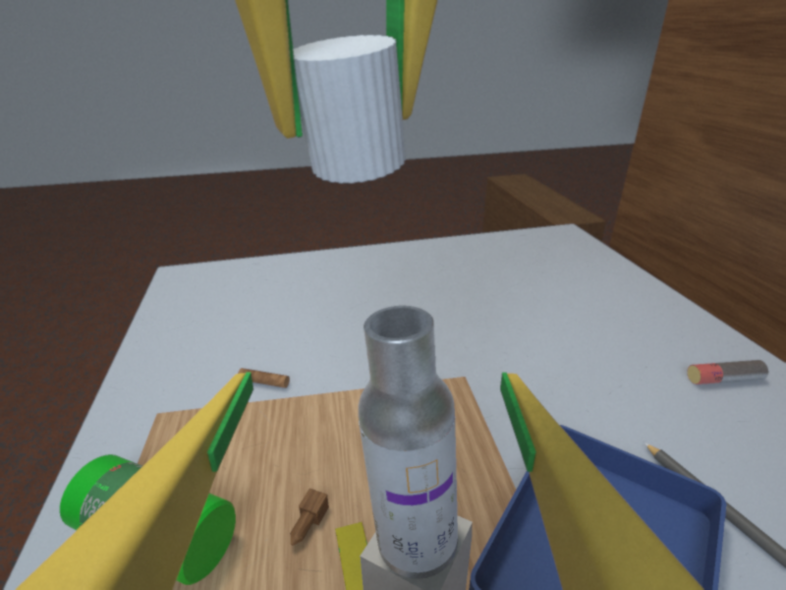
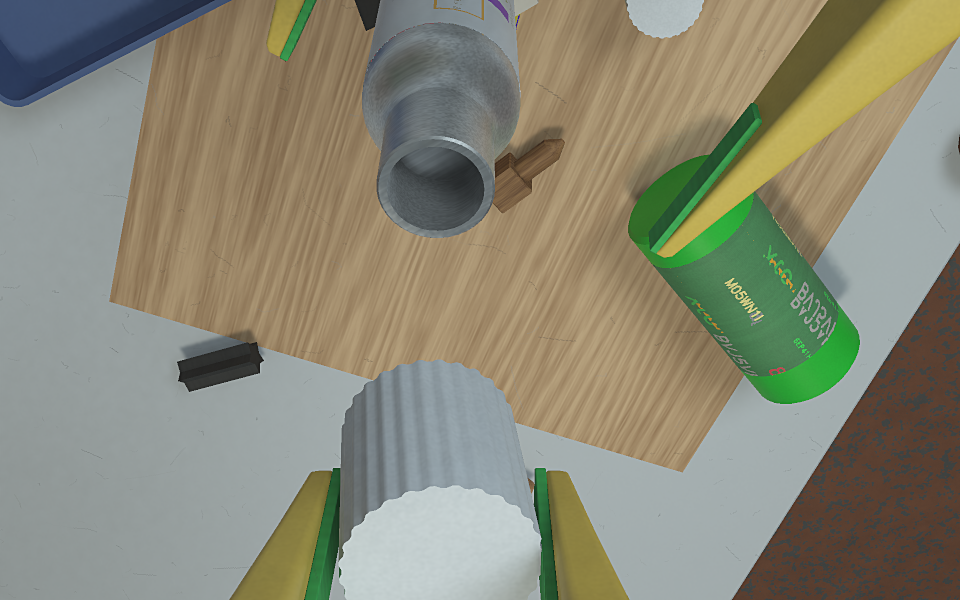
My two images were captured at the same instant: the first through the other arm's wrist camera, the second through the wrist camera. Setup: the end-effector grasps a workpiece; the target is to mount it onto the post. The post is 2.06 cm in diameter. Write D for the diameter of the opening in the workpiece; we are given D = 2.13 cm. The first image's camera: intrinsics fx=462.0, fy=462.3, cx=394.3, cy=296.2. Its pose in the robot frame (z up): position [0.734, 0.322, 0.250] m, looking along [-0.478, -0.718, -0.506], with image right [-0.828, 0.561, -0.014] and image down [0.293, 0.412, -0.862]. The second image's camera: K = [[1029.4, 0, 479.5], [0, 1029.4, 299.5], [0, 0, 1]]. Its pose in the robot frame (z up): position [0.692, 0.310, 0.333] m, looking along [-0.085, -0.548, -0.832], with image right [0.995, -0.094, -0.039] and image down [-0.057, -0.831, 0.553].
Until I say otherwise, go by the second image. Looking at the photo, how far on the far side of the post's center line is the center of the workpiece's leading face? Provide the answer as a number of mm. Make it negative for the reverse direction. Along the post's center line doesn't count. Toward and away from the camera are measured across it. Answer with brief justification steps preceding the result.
The second image: leading end at (428, 433), post at (435, 189)
The first image: leading end at (359, 162), post at (398, 322)
Let g be the gap along the axis, d the offset away from the second image's camera, and s the offset to the right in the second image
s ≈ 1.2 mm
In the second image it looks 35.8 mm out along the axis: 0.52 g + 0.85 d - 0.01 s = 35.8
In the first image it looks 44.4 mm out along the axis: 0.85 g + 0.48 d - 0.19 s = 44.4
Solving: g = 43.9 mm, d = 15.3 mm
So: 15.3
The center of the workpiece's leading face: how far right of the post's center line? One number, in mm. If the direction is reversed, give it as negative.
1.2
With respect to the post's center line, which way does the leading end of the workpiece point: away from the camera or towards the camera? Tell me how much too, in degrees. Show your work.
If it were straight, the workpiece would be seen about 45° from end-on
It's seen about 36° from end-on
Its tail end leans 45 - 36 = 9° towards the camera, so its leading end points away from the camera
So: 9° away
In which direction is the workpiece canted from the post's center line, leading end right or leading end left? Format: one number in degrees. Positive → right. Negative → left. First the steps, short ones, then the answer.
Leading end at (428, 433)
20 mm back along its center line: (437, 522)
If it were straight, that would be at (422, 539)
The difference has a component of 14.0 px right
At about 7.59 px/mm, that's 14.0 / 7.59 = 1.8 mm
Its tail end leans asin(1.8 / 20) = 5° that way, so its leading end points left
So: -5
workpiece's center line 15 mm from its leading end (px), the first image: (350, 105)
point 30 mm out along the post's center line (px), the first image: (389, 223)
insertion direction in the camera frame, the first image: [0.08, 0.88, 0.47]
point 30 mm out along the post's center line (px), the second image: (428, 294)
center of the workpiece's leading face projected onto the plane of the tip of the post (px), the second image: (438, 263)
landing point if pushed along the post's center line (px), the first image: (374, 301)
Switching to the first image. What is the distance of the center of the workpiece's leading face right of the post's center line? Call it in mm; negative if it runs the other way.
-6.5
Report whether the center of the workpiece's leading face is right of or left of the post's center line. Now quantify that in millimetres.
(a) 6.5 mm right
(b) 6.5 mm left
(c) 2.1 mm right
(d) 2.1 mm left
b
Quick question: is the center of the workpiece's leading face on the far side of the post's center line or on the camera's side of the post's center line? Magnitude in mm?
14.0 mm to the far side
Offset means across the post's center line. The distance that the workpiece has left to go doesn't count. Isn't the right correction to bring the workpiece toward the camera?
Yes
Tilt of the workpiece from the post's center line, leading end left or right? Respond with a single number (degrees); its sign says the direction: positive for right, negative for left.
2
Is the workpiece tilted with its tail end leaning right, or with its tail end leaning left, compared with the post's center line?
left
